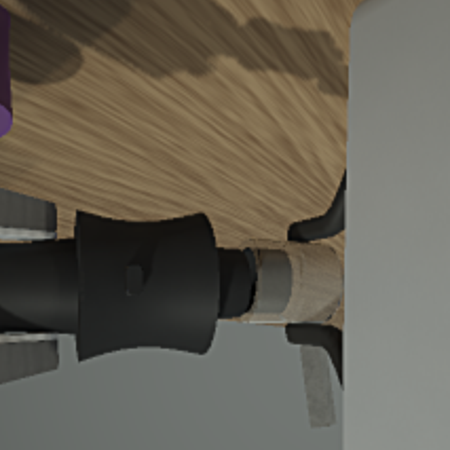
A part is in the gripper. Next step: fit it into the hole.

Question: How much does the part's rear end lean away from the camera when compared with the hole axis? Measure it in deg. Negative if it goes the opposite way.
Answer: 0
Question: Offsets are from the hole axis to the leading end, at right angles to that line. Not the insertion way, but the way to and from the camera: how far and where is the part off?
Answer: 16.8 mm too close to the camera
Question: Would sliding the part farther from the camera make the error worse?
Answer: No
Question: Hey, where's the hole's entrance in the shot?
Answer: (245, 280)
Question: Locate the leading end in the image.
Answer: (239, 283)
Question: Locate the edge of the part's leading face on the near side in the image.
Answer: (251, 283)
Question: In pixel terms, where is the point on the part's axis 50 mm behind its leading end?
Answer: (8, 287)
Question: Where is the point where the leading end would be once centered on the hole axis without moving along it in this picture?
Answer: (216, 279)
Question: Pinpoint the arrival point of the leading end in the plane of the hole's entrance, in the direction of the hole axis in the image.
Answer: (270, 284)
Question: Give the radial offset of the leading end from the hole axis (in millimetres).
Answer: 16.8 mm
